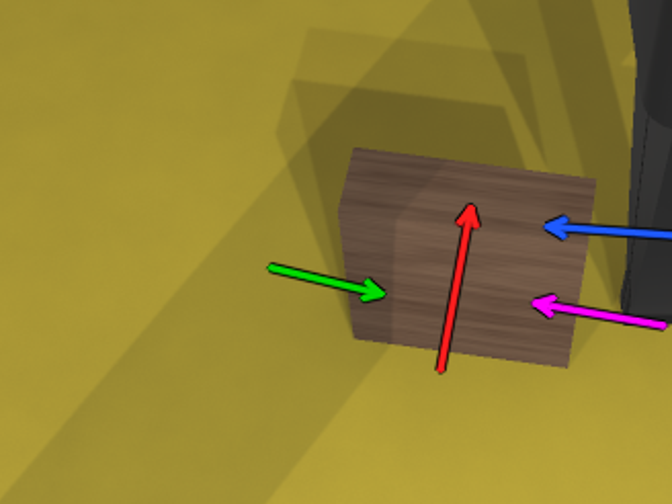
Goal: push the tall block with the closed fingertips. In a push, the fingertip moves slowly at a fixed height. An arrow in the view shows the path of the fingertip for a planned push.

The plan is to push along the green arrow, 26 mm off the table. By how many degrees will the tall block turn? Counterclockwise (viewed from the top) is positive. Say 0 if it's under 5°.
11
